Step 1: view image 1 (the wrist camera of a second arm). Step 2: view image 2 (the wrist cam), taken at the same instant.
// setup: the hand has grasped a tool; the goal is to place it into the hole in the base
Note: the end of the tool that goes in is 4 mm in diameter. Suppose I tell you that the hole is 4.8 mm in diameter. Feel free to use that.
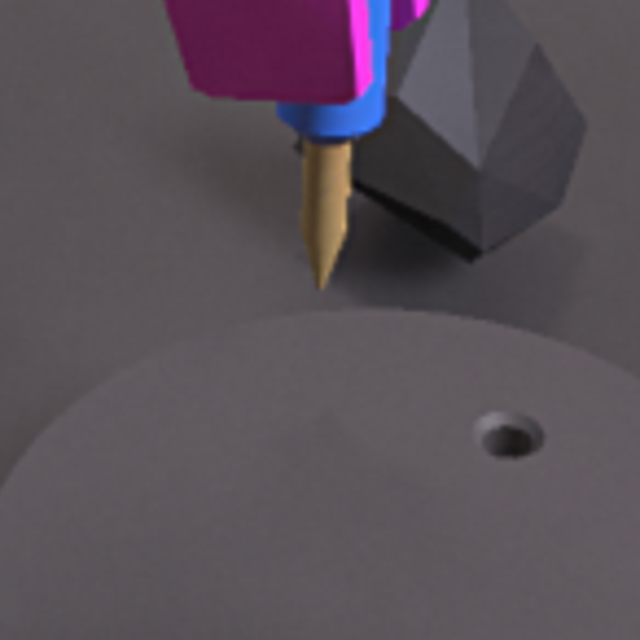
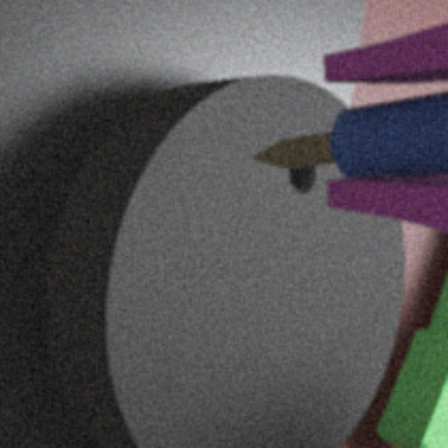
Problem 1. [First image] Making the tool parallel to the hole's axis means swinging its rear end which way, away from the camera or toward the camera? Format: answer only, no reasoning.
toward

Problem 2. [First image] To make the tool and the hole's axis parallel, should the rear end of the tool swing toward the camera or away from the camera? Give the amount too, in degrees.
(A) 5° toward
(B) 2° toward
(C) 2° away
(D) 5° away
A

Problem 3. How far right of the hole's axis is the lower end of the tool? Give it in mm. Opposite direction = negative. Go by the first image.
-17.8

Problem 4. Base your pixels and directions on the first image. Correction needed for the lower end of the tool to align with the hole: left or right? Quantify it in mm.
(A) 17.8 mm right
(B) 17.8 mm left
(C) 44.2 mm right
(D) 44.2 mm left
A

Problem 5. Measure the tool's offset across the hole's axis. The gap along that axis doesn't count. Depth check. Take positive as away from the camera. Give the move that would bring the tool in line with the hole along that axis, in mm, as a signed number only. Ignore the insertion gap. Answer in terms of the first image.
-8.9

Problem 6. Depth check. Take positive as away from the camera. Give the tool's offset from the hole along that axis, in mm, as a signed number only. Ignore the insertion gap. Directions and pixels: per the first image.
+8.9
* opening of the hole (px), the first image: [508, 434]
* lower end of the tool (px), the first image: [319, 288]
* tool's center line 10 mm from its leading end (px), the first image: [325, 188]
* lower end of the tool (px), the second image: [254, 157]
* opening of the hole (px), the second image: [302, 173]
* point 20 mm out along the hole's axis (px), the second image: [406, 175]
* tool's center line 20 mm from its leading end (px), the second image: [372, 142]
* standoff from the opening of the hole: 8.5 mm
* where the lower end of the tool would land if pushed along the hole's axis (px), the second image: [212, 157]
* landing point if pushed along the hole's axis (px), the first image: [319, 362]
